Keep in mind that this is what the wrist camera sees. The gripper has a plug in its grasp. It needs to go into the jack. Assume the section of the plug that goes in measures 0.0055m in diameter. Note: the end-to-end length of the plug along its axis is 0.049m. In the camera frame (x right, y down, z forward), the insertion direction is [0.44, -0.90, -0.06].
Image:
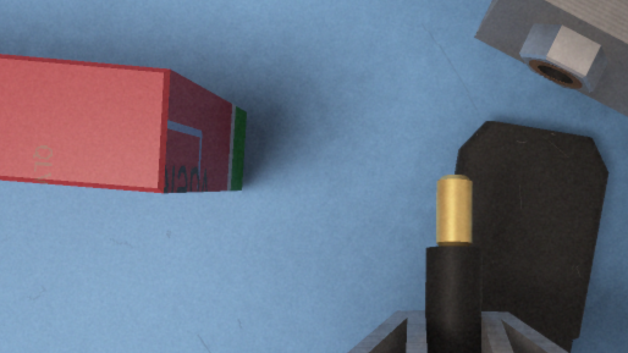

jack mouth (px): (555, 74)
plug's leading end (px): (454, 176)
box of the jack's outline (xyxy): [537, 64, 573, 83]
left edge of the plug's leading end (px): (442, 176)
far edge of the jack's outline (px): (552, 78)
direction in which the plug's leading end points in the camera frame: [0.01, -1.00, 0.09]
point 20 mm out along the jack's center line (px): (497, 191)
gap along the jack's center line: 21 mm
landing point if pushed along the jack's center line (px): (516, 51)

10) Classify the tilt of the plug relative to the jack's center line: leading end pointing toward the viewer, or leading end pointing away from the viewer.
away

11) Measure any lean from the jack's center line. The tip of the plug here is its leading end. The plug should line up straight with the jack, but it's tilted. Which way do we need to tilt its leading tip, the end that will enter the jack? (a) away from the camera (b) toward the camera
b

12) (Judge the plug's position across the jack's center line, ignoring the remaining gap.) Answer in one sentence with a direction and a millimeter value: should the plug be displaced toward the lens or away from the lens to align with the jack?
It should be displaced 2 mm away from the lens.

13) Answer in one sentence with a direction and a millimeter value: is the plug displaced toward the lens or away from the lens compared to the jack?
It is displaced 2 mm toward the lens.

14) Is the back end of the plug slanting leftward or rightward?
It slants rightward.

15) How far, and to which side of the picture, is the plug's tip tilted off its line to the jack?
26° to the left
